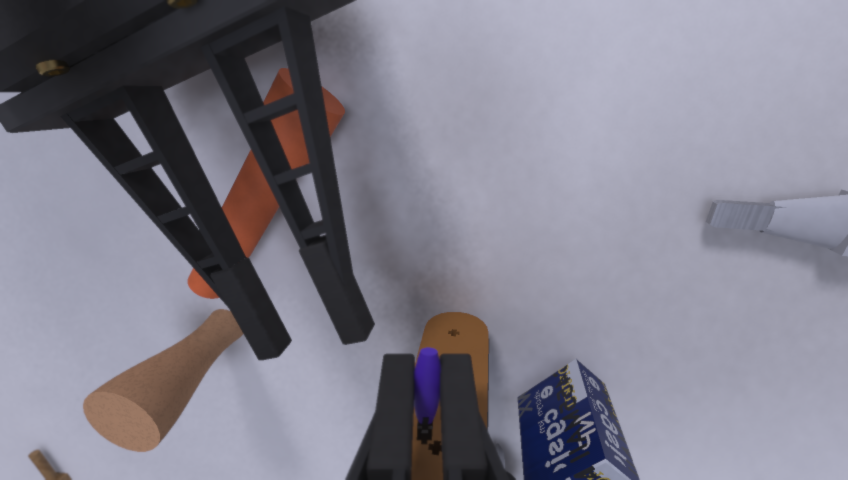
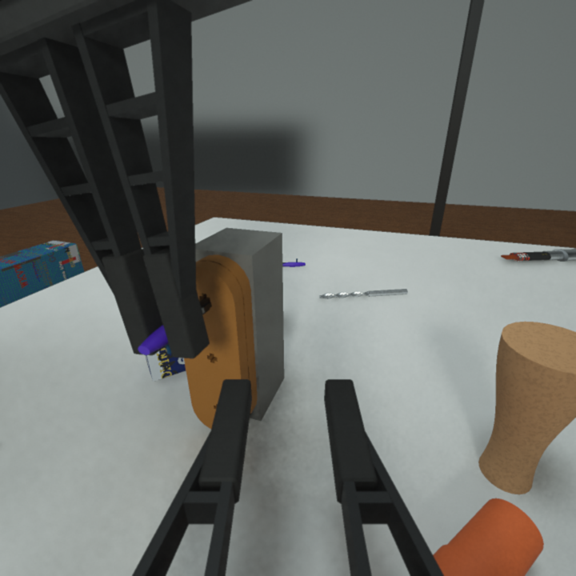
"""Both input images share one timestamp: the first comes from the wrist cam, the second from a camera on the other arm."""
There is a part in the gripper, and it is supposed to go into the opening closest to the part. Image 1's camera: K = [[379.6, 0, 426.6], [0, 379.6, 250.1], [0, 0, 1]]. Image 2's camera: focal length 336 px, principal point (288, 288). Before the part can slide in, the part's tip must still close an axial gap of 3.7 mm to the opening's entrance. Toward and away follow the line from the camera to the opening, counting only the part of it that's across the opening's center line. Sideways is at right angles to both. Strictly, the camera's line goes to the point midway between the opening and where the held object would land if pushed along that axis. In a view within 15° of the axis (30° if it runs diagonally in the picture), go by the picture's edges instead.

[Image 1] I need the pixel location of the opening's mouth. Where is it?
(436, 447)
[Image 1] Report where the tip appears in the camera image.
(424, 437)
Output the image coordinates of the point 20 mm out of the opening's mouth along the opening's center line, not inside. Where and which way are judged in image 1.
(437, 389)
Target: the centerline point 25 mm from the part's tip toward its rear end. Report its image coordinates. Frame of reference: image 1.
(428, 362)
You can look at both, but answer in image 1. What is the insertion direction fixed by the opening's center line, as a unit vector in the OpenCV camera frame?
[-0.01, 0.91, 0.42]
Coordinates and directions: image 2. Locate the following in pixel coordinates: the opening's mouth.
(204, 299)
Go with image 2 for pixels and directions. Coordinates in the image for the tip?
(206, 303)
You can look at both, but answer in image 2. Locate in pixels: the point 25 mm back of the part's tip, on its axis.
(153, 343)
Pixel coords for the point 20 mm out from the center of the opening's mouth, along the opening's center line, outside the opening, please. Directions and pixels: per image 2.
(167, 328)
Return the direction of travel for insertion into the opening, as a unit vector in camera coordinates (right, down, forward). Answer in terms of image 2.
[0.33, -0.40, 0.85]
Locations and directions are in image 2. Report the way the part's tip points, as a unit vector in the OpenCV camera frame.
[0.37, -0.38, 0.85]
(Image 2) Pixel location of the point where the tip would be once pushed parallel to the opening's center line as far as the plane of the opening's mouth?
(212, 299)
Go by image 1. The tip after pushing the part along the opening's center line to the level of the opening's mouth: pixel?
(424, 447)
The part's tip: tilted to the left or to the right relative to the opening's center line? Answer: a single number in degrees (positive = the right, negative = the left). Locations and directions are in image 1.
-2
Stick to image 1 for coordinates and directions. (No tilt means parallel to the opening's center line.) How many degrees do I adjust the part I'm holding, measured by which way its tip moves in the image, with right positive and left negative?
2°
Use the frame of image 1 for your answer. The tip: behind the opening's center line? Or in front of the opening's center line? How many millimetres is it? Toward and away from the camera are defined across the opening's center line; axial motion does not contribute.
In front, 0.1 mm
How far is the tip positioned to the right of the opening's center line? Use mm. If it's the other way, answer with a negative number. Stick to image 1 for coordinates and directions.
-3.1
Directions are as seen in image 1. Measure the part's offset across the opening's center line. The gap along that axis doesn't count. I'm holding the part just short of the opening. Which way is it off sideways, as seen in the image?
Left.
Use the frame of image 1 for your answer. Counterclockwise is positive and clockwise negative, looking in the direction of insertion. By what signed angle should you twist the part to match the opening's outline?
-9°
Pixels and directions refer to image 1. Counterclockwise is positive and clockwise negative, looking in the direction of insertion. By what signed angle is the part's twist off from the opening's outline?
+9°
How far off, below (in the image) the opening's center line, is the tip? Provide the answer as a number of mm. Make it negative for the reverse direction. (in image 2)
1.7
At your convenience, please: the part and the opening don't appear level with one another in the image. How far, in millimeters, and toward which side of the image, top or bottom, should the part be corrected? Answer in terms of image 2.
Toward the top, 1.7 mm
